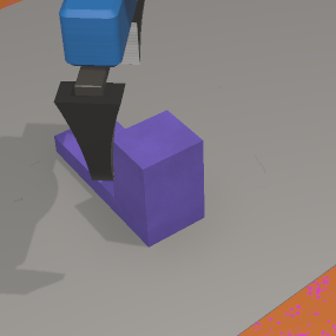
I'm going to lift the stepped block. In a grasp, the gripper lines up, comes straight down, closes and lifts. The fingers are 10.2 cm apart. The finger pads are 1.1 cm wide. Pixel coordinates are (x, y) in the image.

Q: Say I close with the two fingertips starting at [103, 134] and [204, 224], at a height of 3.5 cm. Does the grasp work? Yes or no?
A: Yes
